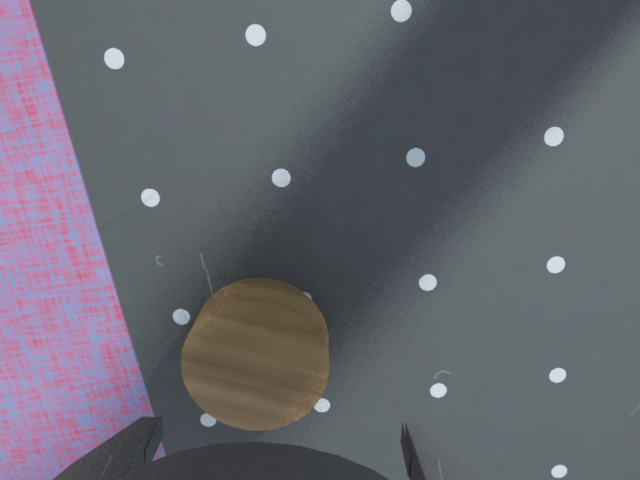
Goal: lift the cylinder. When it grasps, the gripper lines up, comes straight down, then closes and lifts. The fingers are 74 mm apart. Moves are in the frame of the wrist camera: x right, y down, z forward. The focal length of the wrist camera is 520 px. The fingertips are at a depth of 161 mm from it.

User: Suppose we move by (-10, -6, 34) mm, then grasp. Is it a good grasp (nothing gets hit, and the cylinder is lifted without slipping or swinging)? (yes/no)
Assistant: yes

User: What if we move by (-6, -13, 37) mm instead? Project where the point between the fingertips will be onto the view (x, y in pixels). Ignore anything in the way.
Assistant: (272, 358)

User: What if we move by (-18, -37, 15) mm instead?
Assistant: (232, 303)

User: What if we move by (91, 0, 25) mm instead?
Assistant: (540, 403)
